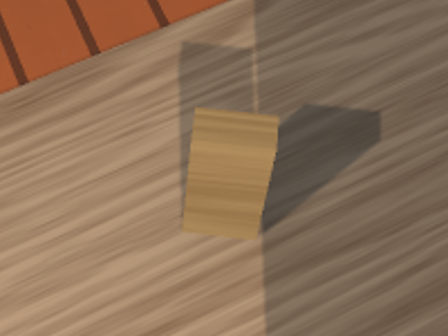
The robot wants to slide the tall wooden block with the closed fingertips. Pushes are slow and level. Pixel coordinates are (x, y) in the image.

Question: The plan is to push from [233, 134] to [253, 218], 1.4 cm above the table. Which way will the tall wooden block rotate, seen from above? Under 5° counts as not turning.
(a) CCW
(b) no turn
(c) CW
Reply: c
